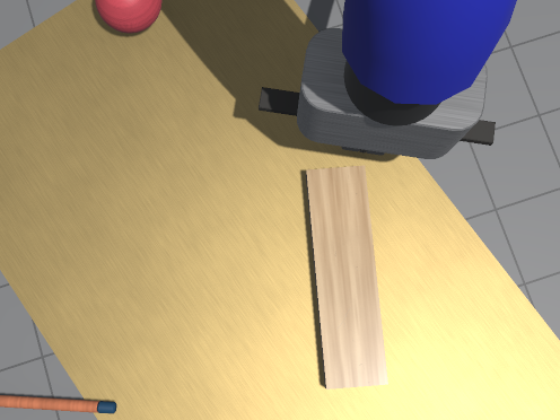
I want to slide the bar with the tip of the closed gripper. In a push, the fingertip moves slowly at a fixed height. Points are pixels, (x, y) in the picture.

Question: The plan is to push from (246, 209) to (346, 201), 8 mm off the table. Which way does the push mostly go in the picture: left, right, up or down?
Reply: right

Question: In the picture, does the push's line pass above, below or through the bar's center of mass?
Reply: Above it

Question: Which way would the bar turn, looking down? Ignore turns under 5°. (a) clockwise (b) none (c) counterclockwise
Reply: a
